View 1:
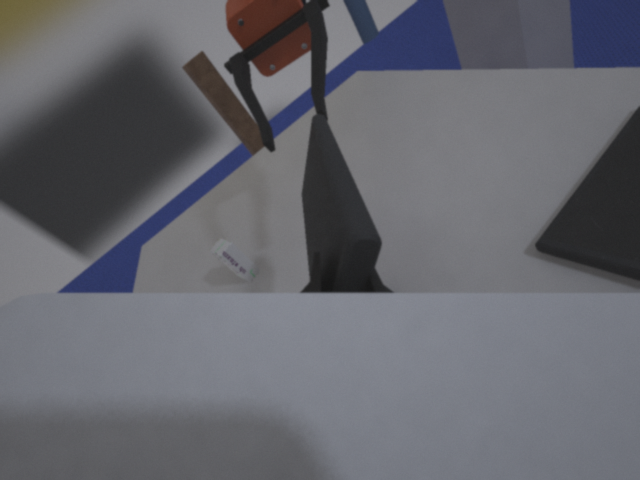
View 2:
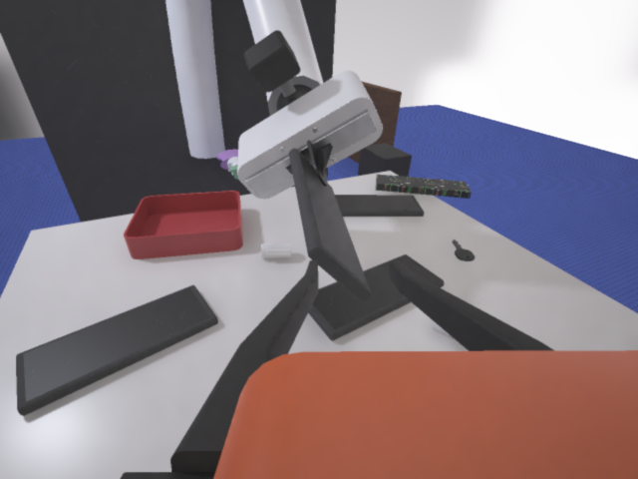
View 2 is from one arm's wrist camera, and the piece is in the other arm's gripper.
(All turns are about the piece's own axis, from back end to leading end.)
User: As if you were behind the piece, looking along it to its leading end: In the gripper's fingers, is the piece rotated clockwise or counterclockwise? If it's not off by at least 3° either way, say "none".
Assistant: Clockwise
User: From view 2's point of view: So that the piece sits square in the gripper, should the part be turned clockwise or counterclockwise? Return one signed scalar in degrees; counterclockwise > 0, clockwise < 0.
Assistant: -9
